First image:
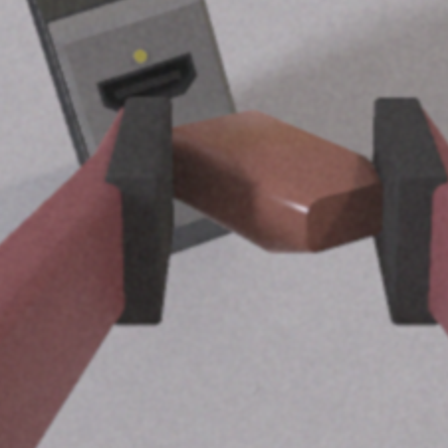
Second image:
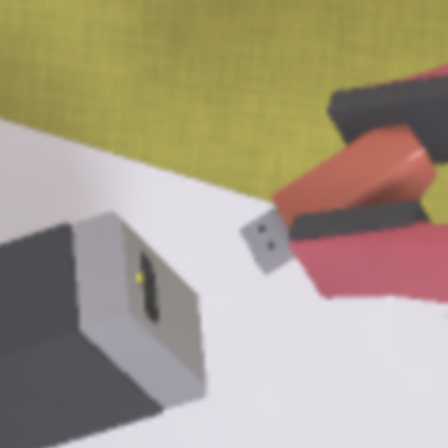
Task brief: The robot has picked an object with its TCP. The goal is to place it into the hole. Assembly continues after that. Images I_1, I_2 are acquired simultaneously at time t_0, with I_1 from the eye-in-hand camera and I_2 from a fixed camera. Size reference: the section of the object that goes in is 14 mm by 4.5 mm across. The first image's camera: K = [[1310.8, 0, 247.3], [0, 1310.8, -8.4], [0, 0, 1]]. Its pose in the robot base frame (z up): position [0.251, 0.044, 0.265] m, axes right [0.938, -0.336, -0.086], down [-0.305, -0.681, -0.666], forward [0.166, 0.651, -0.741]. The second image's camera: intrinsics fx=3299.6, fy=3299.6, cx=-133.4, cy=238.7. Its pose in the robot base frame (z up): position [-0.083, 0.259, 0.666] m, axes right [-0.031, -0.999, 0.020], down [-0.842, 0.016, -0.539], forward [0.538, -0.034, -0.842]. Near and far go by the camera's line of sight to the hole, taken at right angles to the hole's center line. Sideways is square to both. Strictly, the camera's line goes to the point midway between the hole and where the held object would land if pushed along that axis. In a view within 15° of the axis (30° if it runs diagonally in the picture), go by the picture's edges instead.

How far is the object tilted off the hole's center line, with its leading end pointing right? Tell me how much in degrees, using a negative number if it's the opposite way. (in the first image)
-19

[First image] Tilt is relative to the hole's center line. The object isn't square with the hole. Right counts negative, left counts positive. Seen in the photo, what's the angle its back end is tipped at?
-19°

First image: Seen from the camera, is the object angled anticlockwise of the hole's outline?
No

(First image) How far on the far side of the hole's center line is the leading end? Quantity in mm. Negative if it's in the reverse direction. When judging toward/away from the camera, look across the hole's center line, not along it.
0.8

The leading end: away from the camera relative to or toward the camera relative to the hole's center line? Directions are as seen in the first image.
away
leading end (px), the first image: x=179, y=135
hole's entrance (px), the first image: x=149, y=85
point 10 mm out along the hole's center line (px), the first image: x=160, y=104
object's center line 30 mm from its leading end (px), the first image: x=300, y=194
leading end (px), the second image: x=253, y=255
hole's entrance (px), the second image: x=149, y=289
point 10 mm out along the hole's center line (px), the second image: x=194, y=275
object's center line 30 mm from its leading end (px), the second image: x=381, y=175
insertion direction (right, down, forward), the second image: [-0.86, 0.30, 0.41]
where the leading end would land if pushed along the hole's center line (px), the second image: x=151, y=288
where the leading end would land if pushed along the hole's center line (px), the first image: x=153, y=88

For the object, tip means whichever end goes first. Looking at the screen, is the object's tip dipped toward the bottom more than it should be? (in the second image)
Yes

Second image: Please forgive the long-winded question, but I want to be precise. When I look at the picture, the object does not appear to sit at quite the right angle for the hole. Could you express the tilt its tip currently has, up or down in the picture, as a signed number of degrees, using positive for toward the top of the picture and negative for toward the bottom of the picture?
-14°
